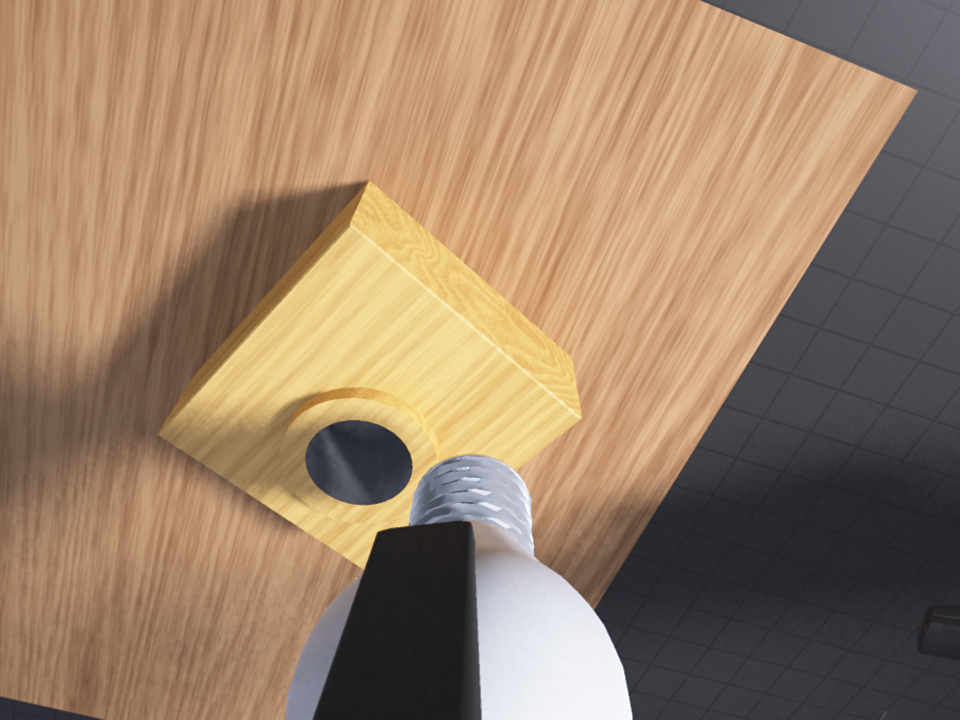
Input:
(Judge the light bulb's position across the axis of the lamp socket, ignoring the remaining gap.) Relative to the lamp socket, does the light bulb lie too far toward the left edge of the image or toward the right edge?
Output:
It lies too far toward the right edge.
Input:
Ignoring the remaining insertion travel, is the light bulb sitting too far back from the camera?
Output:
No.
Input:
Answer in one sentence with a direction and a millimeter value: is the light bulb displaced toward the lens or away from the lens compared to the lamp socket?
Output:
It is displaced 13.2 mm toward the lens.
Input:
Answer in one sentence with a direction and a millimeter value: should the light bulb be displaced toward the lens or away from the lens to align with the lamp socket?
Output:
It should be displaced 13.2 mm away from the lens.
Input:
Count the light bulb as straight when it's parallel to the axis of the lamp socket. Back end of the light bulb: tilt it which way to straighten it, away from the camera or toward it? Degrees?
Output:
Away from the camera, 7°
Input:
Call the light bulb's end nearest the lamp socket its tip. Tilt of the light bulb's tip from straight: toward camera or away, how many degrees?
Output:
Away, 7°
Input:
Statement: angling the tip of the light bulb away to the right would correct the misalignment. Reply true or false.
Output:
false
